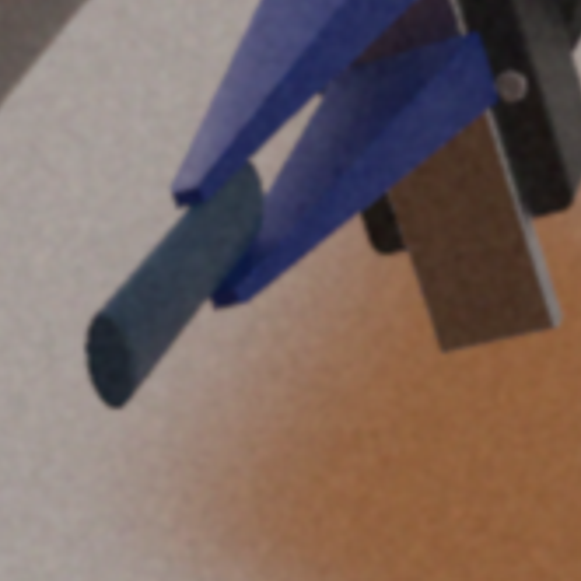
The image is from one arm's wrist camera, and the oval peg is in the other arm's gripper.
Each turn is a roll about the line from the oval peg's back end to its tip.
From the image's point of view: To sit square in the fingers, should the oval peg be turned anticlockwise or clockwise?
Anticlockwise
